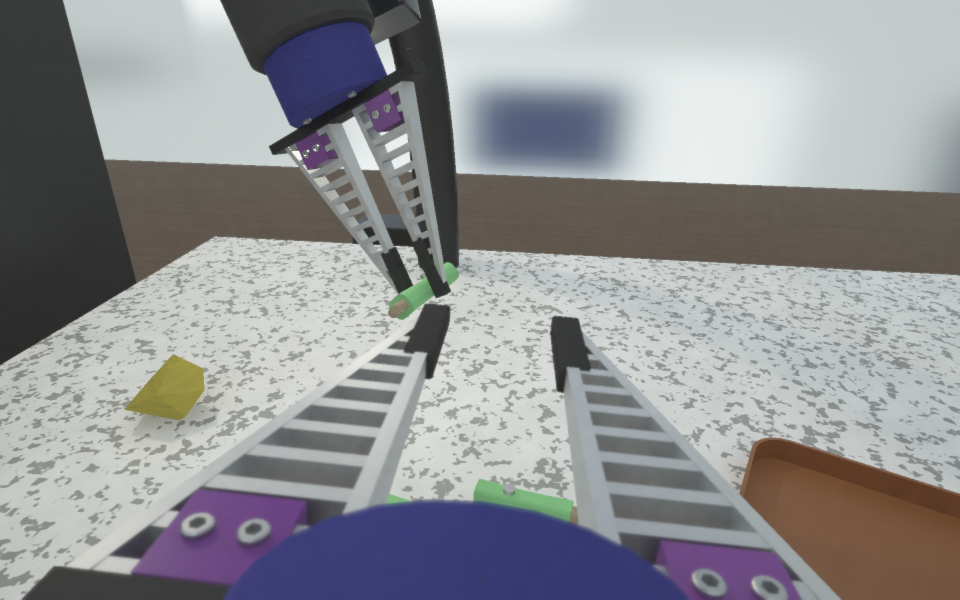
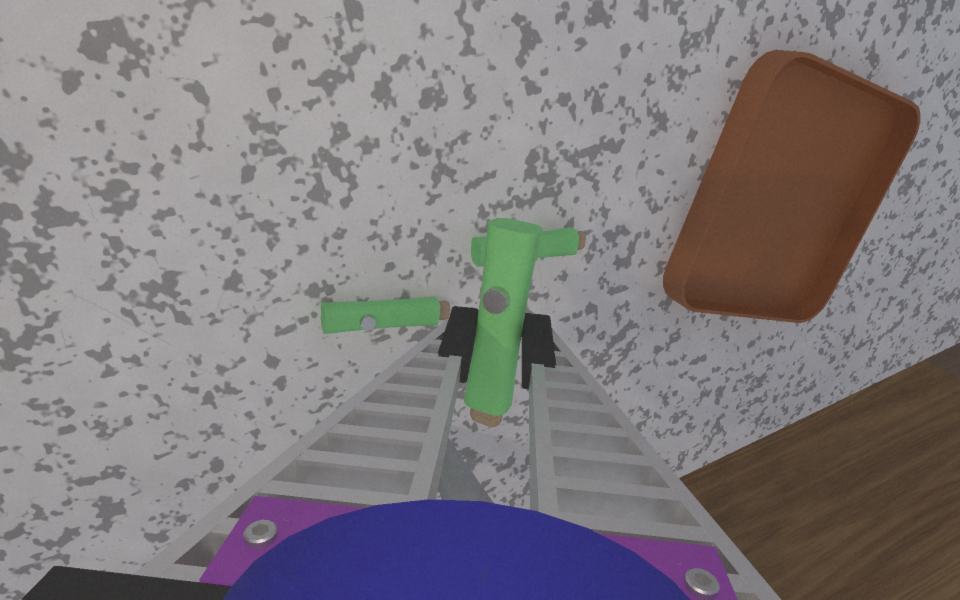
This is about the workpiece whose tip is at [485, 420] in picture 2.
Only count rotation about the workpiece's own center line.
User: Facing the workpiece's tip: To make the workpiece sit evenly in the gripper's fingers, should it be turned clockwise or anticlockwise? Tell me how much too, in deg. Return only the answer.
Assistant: clockwise, 18.4°
